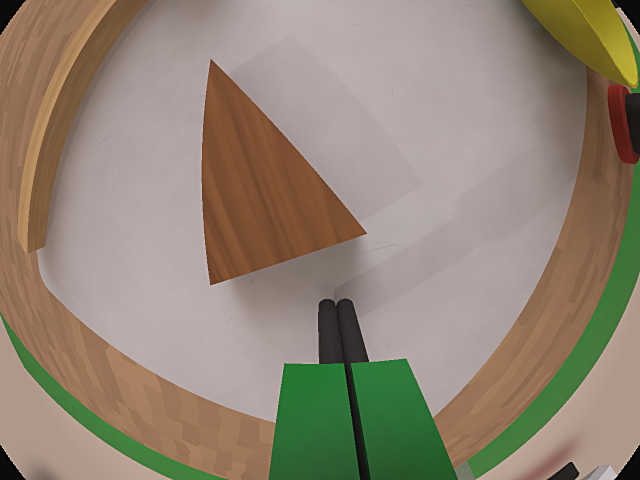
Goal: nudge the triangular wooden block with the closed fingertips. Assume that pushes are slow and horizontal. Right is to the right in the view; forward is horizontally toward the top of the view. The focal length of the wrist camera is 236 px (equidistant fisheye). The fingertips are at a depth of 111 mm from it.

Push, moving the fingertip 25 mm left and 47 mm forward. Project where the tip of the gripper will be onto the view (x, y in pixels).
(278, 218)

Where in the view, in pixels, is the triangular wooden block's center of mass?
(259, 188)

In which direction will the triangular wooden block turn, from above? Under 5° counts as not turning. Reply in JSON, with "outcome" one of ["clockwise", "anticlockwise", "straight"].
{"outcome": "straight"}
